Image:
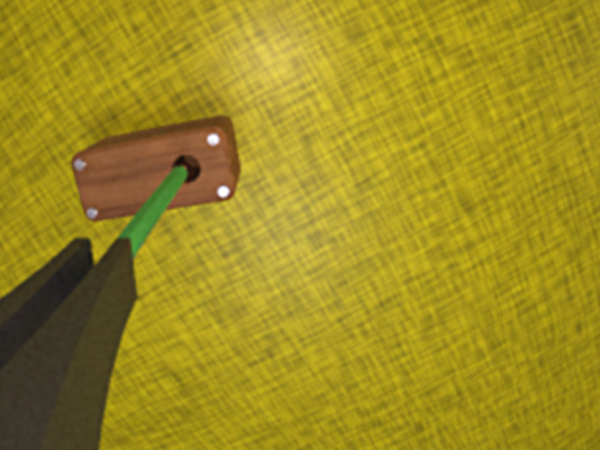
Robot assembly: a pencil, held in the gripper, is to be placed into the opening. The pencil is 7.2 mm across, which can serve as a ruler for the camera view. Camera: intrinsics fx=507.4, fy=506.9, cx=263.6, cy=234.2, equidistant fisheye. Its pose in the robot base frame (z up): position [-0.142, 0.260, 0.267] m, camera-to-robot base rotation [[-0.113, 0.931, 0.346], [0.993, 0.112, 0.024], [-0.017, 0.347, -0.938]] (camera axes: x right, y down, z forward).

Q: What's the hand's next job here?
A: It's lined up and straight, so guide it straight in.

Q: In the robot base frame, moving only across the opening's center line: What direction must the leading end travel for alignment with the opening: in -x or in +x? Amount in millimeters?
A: 1.4 mm +x

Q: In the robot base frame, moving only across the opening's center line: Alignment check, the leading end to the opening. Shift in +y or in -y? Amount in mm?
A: 0.5 mm +y

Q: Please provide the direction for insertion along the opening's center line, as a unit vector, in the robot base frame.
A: [0.00, 0.00, -1.00]

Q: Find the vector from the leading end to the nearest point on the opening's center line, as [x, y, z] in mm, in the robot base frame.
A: [1.4, 0.5, 0.0]

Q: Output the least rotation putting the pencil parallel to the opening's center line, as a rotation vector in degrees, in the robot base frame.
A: [0, 0, 0]

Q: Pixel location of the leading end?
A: (185, 166)

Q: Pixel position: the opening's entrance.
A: (186, 169)

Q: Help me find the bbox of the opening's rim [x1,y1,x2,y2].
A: [172, 154, 200, 183]

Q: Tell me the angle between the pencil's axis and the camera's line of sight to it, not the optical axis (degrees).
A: 16

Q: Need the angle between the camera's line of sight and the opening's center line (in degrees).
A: 16

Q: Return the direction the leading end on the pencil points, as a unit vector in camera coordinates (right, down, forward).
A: [0.02, -0.35, 0.94]

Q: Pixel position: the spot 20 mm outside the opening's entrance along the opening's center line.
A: (178, 179)

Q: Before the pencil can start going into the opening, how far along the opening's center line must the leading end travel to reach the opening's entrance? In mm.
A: Hard to tell from this far: probably 0 to 22 mm. A closer look would help.

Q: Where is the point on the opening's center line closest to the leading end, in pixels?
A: (186, 169)

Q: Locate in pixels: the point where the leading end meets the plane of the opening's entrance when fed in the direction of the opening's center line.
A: (185, 166)

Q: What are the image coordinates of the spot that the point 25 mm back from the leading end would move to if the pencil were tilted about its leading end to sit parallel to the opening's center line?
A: (174, 180)
